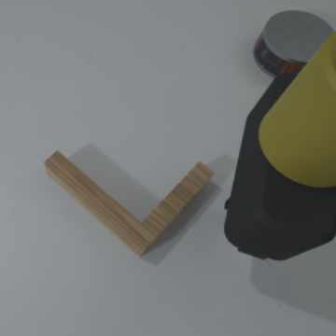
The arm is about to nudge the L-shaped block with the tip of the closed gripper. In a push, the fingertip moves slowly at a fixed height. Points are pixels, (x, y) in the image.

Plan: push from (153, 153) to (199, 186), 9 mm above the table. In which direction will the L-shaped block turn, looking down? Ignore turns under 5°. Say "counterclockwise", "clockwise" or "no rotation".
clockwise
